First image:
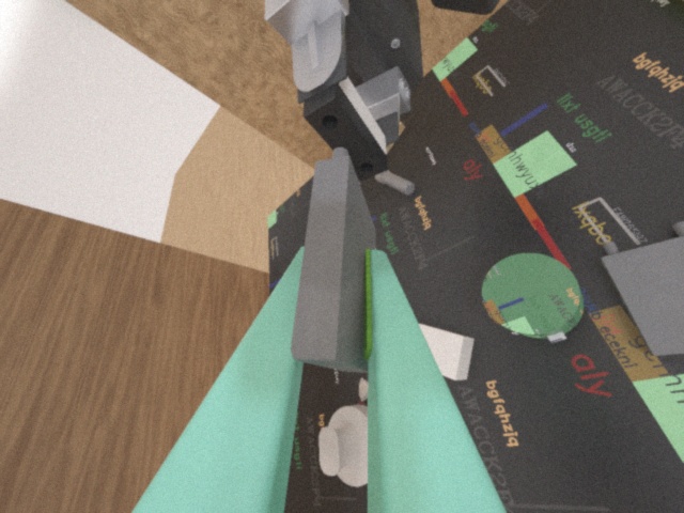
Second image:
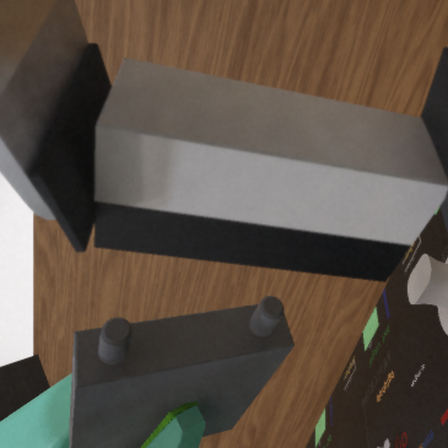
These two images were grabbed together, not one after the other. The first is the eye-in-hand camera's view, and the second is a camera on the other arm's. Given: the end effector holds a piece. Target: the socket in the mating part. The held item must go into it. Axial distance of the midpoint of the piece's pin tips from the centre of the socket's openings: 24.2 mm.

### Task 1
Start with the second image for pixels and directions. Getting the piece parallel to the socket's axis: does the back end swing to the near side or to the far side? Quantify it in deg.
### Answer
Near side, 2°
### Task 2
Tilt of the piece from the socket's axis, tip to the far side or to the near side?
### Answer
Near side
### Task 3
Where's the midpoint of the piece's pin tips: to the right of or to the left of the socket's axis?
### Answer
Left
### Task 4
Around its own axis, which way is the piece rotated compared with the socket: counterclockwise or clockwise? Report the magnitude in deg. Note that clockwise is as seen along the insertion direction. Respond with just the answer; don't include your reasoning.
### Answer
Clockwise, 16°
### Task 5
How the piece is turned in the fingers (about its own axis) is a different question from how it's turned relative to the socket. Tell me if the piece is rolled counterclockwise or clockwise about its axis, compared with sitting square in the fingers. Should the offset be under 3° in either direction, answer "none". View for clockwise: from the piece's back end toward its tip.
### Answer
Counterclockwise
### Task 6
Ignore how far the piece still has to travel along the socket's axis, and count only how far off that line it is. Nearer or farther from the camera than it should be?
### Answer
nearer
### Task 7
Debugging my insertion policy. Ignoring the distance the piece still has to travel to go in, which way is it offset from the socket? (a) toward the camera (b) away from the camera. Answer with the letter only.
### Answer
a
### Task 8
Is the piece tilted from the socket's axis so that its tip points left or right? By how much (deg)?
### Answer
Right, 3°
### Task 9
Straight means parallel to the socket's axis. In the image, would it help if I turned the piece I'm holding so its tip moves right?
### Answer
No
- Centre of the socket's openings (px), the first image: (350,147)
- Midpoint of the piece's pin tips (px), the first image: (352,182)
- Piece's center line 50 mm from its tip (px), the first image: (345,305)
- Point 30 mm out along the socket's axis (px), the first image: (350,202)
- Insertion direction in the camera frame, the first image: [0.00, -0.91, 0.41]
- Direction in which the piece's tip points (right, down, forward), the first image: [0.06, -0.90, 0.43]
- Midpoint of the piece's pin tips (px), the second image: (200,317)
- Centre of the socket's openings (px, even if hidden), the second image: (249,228)
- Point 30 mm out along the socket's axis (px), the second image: (218,318)
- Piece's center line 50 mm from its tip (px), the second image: (163,406)
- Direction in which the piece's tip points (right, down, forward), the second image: [0.31, -0.70, -0.64]
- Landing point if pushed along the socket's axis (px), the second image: (222,241)
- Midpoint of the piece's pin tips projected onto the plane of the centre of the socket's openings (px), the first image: (351,137)
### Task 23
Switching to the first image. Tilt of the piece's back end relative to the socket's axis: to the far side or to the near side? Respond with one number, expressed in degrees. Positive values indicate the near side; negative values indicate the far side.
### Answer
1
